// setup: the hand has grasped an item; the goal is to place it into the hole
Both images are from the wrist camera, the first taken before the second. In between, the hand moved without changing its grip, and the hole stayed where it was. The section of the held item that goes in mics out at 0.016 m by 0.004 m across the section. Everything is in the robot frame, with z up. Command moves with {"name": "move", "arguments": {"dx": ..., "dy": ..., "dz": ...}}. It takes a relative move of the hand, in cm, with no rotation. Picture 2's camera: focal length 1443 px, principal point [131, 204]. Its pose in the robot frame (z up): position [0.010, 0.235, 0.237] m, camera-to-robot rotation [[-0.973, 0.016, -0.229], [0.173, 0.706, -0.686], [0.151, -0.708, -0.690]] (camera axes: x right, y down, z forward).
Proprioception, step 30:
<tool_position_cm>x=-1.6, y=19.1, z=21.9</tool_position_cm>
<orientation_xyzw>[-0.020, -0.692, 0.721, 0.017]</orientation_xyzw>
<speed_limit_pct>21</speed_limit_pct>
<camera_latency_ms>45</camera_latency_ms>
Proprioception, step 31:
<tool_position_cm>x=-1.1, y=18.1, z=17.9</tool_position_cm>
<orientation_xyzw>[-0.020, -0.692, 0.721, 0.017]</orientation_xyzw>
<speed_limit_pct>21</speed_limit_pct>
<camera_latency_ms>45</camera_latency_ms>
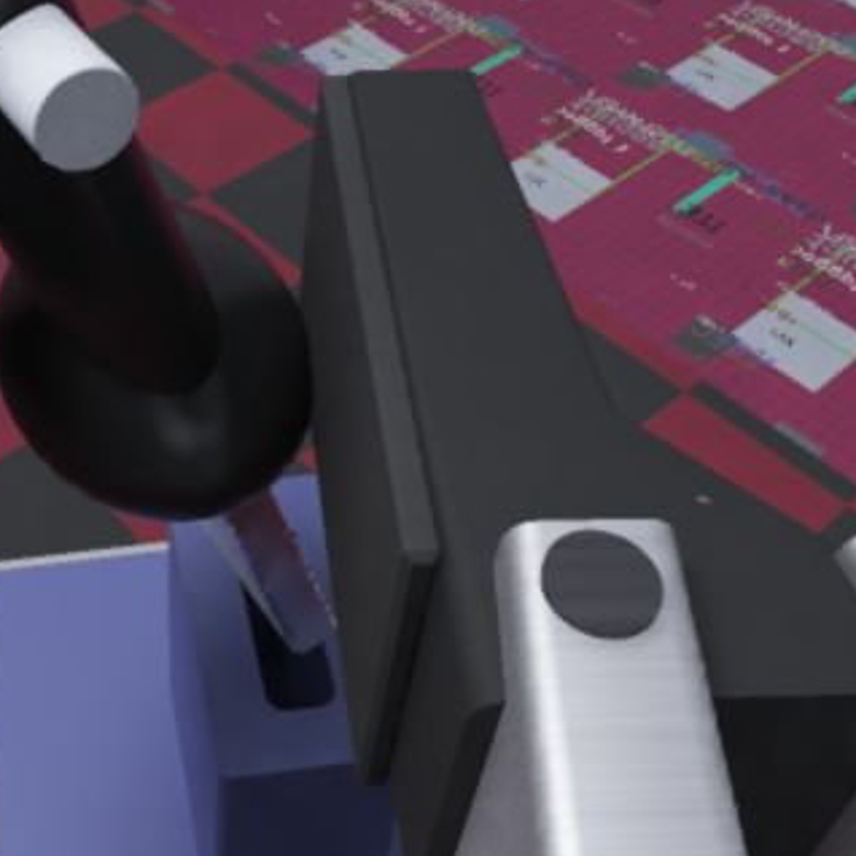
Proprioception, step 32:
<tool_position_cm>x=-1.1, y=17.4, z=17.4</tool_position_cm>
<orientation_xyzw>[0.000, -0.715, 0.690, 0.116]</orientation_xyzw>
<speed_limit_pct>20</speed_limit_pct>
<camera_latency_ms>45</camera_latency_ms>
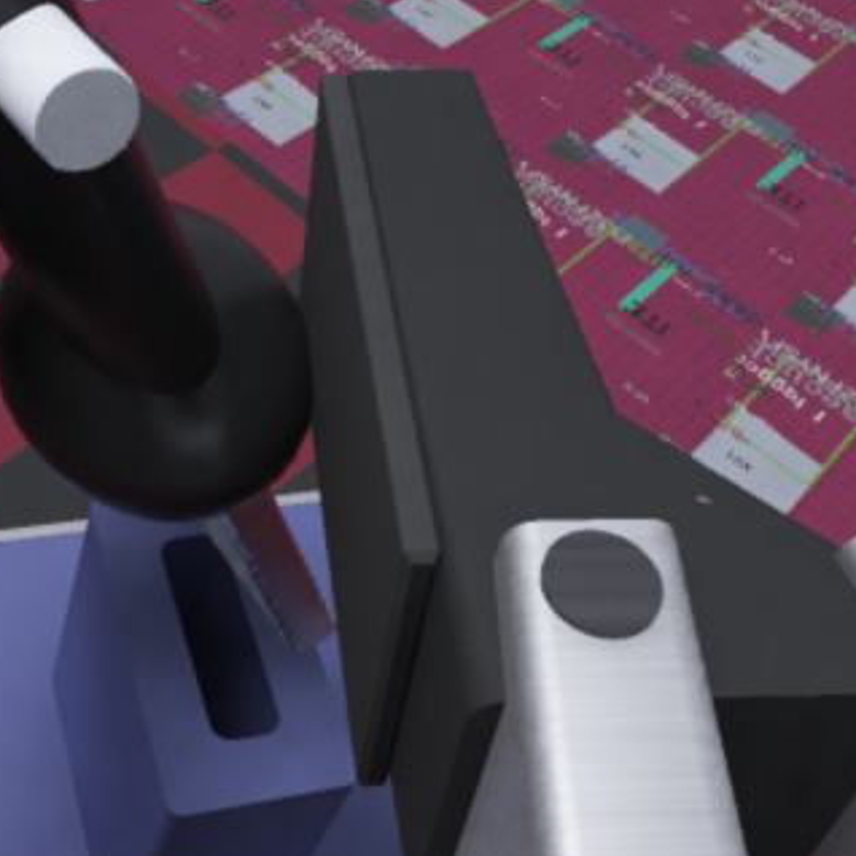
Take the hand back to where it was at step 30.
{"name": "move", "arguments": {"dx": -0.5, "dy": 1.7, "dz": 4.5}}
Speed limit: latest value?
20%
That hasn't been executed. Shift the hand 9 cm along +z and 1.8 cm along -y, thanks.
{"name": "move", "arguments": {"dx": 0.0, "dy": -1.8, "dz": 9.0}}
